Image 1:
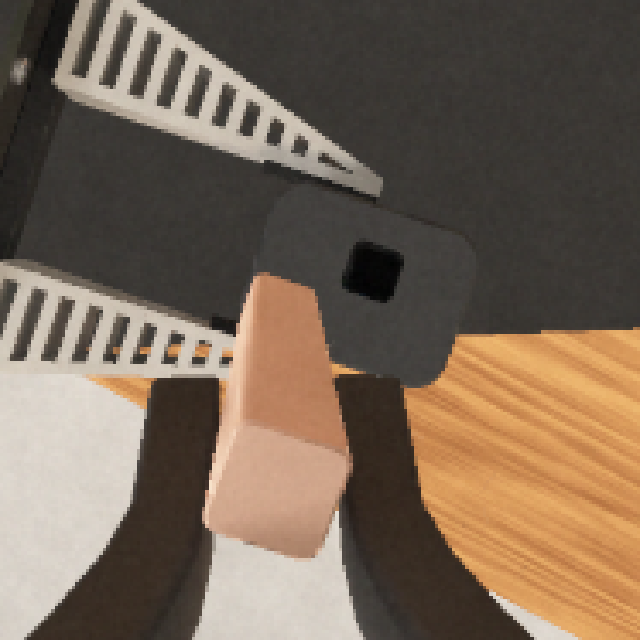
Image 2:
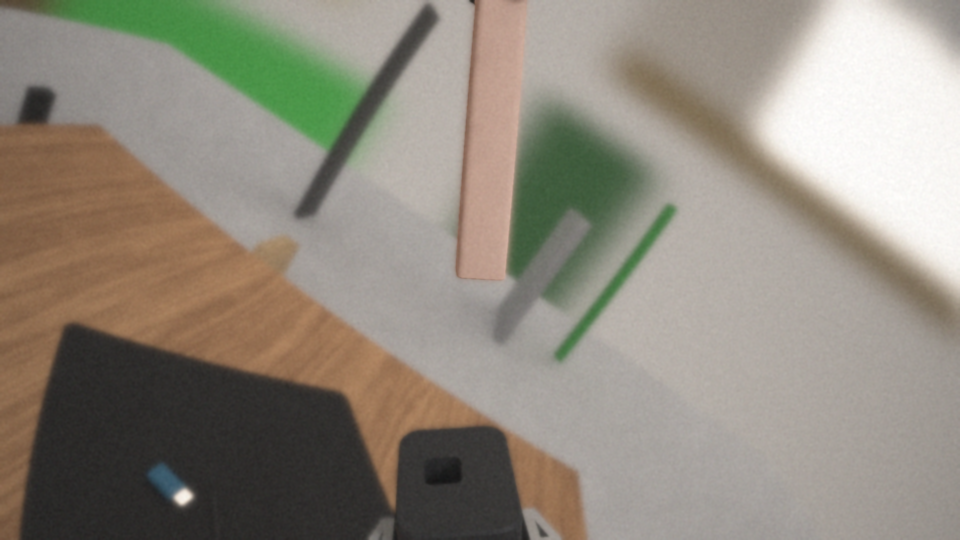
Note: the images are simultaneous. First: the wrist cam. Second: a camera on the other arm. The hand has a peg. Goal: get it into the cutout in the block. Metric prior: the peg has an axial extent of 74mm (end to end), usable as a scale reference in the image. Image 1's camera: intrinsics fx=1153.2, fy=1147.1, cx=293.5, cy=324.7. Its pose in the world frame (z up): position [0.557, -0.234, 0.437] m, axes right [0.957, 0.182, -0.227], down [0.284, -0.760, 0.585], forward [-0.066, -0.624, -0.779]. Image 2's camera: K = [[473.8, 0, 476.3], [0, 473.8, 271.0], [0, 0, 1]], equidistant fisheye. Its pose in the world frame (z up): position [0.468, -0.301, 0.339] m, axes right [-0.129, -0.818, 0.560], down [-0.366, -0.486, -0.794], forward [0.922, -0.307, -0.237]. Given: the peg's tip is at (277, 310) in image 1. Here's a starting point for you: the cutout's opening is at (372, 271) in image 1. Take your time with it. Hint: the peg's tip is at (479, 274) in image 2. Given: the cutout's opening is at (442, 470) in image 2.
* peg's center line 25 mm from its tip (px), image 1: (277, 348)
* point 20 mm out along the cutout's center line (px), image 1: (371, 269)
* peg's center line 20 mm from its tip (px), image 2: (488, 160)
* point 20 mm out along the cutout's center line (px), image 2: (437, 410)
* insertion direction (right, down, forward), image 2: [0.02, 0.93, 0.37]
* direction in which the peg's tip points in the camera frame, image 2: [-0.08, 0.97, 0.23]
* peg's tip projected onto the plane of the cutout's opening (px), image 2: (484, 494)
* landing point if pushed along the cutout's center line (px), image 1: (306, 304)

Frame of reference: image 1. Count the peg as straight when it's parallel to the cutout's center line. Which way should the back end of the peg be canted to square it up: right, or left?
It should be canted left.

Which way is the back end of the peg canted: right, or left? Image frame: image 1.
It's canted right.

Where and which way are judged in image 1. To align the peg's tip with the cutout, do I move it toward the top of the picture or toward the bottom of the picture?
up

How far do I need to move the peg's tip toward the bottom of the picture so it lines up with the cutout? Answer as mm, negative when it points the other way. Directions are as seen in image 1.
-6.1

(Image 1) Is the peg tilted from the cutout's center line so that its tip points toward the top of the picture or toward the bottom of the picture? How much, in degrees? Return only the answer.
up, 8 deg

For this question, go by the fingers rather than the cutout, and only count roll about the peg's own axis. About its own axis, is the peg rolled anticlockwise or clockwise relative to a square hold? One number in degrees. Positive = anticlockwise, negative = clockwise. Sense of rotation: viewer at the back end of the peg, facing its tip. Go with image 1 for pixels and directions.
-19

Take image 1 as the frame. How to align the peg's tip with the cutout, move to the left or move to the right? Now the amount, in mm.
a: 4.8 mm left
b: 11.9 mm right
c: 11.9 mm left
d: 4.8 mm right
b

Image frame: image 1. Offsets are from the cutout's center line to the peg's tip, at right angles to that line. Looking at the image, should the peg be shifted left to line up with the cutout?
No
